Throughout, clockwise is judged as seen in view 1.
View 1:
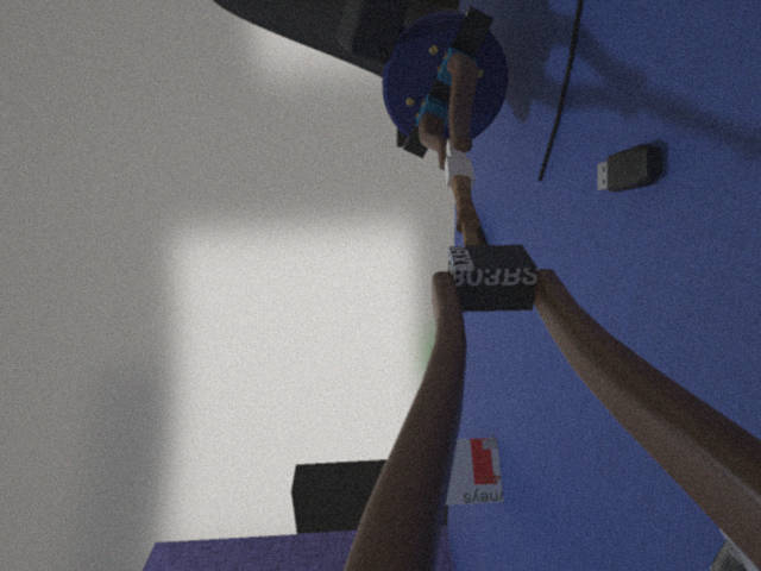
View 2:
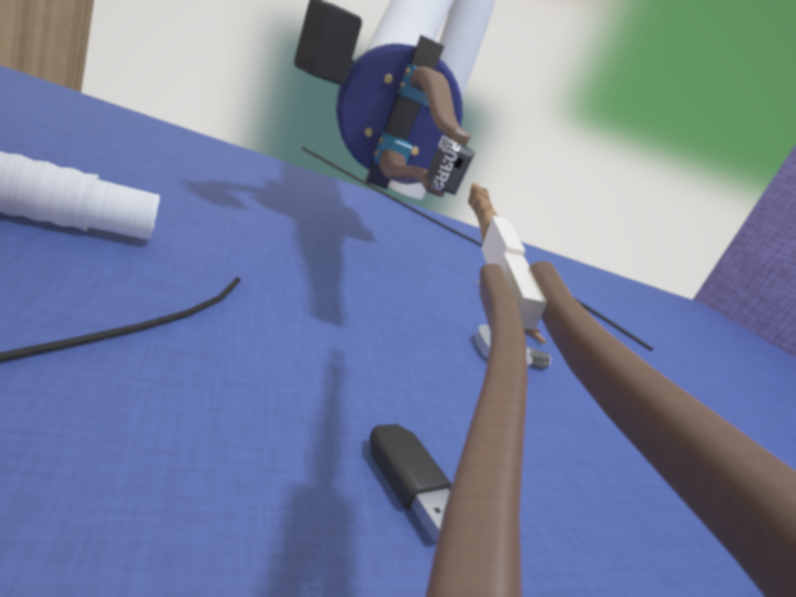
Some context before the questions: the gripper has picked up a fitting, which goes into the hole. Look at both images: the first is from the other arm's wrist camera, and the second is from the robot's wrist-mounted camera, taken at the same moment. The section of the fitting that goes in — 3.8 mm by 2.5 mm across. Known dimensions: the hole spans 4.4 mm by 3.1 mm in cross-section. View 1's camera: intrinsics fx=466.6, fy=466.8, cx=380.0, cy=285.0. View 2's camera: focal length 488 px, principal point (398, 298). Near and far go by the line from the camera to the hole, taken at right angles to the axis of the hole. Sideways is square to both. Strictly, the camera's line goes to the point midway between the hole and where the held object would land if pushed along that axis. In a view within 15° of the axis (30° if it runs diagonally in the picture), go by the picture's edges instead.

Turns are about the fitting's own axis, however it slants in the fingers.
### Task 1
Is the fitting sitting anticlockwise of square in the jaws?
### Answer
yes
